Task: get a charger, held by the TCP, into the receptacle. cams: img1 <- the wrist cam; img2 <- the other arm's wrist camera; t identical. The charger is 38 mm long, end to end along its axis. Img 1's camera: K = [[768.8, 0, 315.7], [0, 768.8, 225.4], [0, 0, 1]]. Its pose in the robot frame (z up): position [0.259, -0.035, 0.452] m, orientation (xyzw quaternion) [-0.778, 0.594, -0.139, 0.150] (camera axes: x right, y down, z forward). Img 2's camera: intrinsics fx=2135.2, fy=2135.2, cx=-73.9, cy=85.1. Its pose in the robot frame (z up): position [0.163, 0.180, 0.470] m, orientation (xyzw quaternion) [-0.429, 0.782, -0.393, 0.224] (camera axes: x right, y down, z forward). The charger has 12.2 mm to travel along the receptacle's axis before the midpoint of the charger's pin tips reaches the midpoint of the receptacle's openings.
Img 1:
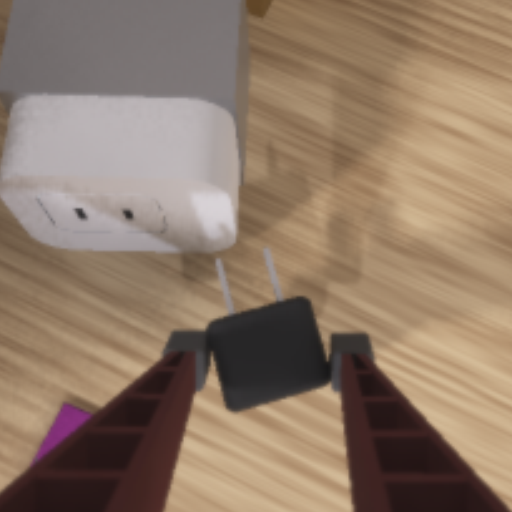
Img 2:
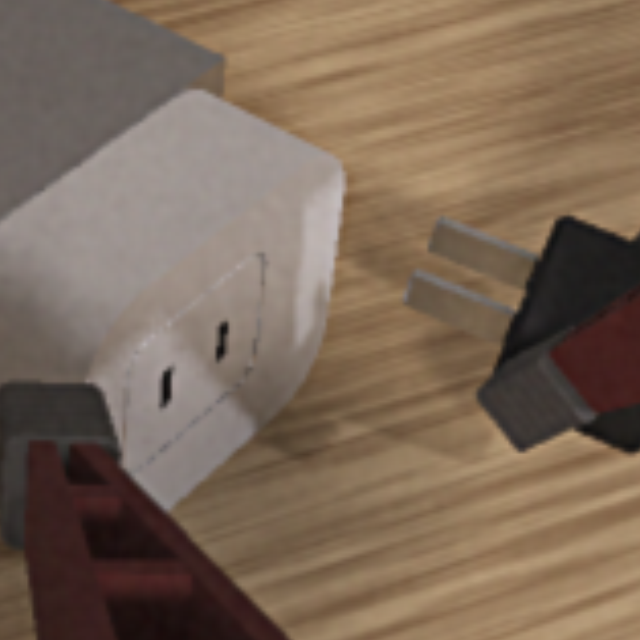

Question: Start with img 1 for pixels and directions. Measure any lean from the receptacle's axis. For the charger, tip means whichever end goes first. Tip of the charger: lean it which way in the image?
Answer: Right
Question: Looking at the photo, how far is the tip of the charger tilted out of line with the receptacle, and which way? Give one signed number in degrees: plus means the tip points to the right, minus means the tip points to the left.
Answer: -18°
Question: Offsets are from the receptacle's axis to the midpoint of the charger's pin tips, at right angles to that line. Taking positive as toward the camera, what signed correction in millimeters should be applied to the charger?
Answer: -8.6 mm
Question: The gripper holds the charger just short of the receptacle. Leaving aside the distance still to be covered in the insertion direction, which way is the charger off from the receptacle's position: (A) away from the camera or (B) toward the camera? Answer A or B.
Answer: B
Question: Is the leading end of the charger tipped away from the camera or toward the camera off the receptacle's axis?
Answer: toward
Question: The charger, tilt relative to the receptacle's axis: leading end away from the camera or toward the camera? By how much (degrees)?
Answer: toward, 6 degrees
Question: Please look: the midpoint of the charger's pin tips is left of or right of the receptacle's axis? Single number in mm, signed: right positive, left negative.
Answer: +36.7
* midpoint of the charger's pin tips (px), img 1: [242, 255]
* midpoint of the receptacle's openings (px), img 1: [104, 214]
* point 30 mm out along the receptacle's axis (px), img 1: [91, 322]
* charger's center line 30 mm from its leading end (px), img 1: [272, 367]
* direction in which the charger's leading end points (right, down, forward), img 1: [-0.28, -0.93, 0.23]
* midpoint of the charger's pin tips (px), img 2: [420, 259]
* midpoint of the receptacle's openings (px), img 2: [194, 364]
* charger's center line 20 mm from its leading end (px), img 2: [553, 313]
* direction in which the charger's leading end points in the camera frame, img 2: [-0.89, -0.37, 0.27]
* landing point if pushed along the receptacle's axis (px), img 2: [350, 222]
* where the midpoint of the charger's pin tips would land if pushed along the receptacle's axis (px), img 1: [244, 213]
